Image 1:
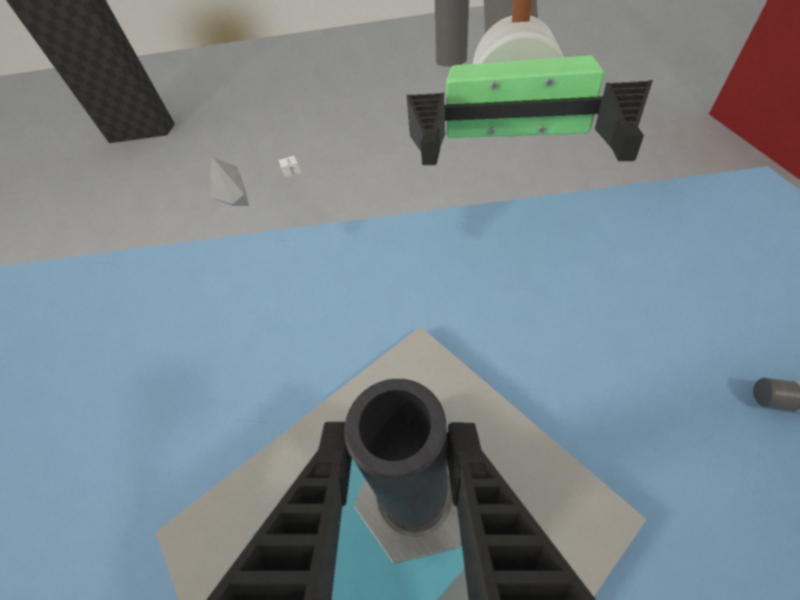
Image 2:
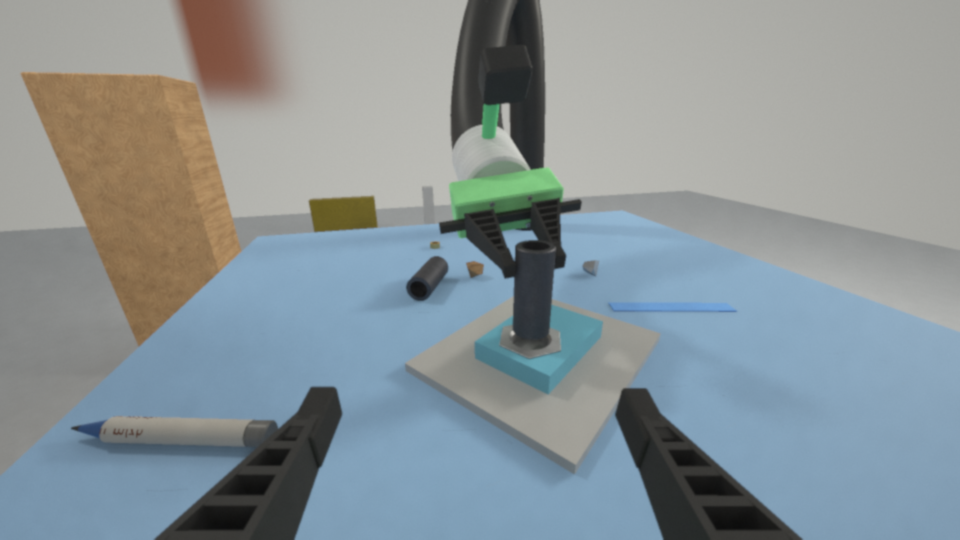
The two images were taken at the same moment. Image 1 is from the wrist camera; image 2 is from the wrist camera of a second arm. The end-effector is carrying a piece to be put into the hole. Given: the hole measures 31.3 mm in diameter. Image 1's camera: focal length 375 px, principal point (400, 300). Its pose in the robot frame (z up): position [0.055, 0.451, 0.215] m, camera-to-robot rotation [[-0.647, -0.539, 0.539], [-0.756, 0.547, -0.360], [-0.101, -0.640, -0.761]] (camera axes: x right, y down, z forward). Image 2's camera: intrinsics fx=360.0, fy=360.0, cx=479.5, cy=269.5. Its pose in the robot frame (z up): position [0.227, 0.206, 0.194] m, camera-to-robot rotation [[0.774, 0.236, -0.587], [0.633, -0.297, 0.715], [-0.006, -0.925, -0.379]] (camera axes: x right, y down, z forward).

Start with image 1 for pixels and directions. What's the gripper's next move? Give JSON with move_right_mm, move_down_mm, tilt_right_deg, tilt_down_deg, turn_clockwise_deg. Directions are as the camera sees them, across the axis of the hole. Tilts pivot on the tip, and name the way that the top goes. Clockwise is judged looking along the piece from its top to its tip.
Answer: {"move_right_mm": 0.0, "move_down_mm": 0.1, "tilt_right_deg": 0, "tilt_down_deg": 0, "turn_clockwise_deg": 0}

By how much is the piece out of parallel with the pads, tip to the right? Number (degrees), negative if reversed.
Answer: 7
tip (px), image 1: (413, 487)
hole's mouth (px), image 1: (414, 492)
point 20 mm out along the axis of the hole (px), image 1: (410, 480)
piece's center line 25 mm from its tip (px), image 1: (408, 470)
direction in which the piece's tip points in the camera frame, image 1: [0.10, 0.64, 0.76]
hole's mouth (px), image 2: (530, 337)
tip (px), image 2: (530, 329)
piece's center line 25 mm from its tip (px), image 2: (532, 302)
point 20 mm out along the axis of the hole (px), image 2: (531, 316)
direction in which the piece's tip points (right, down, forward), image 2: [0.01, 0.93, 0.38]
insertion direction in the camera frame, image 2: [0.01, 0.93, 0.38]
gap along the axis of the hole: 8.0 mm
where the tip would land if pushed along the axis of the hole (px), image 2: (530, 337)
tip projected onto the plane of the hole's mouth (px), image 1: (414, 491)
